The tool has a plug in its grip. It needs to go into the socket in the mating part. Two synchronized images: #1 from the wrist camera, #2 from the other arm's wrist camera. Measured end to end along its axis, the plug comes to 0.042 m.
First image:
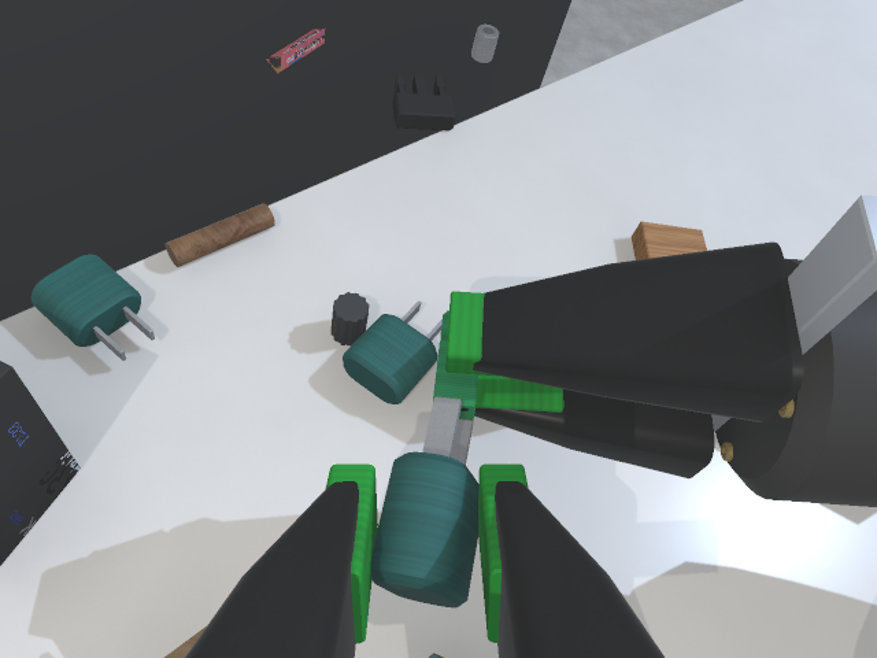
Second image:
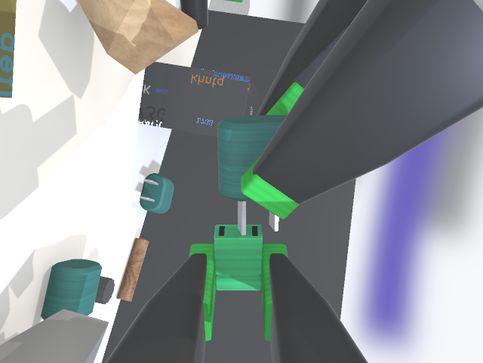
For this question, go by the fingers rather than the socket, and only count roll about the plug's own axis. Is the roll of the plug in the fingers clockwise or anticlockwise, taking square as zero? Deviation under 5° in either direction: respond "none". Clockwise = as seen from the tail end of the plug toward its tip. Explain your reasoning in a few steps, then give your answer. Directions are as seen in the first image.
Across its tip, its midline runs from (442, 408) to (467, 410)
Square in the fingers, that would run from (441, 406) to (467, 411)
So it's rolled about 15° anticlockwise
Answer: Anticlockwise
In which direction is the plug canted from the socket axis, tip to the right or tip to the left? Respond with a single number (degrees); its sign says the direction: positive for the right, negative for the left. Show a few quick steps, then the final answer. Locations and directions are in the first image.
Tip at (454, 409)
30 mm back along its center line: (429, 536)
If it were straight, that would be at (441, 538)
The difference has a component of 12.8 px to the left
At about 4.6 px/mm, that's 12.8 / 4.6 = 2.8 mm
Its tail end leans asin(2.8 / 30) = 5° that way, so its tip points to the right
Answer: 5
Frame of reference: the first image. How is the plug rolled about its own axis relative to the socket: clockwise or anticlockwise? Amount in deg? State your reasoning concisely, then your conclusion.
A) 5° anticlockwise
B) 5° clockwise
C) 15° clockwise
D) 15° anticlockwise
Across its tip, its midline runs from (442, 408) to (467, 410)
Matched to the socket, that would run from (441, 406) to (467, 411)
So it's rolled about 15° anticlockwise
Answer: D
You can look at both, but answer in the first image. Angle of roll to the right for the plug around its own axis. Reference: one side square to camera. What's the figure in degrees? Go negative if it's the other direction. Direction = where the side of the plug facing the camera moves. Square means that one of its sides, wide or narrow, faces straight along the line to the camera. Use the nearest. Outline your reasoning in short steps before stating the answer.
Across its tip, its midline runs from (442, 408) to (467, 410)
Square to the camera, that would run from (441, 406) to (467, 411)
So it's rolled about 18° to the left
Answer: -18
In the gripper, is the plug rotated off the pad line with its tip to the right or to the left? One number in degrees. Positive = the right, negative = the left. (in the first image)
12
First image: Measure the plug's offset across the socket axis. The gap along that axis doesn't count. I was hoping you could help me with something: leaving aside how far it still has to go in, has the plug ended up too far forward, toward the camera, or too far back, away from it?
forward
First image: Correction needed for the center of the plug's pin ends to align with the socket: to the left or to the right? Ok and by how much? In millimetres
0.2 mm left
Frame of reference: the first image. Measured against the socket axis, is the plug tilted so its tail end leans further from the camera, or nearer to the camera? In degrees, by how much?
0°
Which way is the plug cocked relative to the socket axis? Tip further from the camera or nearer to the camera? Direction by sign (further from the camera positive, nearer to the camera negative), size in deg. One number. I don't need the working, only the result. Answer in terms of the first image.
0
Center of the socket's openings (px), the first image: (453, 417)
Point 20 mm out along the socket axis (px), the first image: (445, 498)
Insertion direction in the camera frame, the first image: [0.10, -0.88, 0.46]
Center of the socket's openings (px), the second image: (238, 231)
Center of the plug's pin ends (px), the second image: (257, 230)
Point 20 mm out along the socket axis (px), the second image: (238, 183)
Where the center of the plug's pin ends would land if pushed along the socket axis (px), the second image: (257, 231)
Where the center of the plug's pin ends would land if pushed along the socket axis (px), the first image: (455, 407)
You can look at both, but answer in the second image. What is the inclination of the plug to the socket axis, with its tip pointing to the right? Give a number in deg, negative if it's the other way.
0
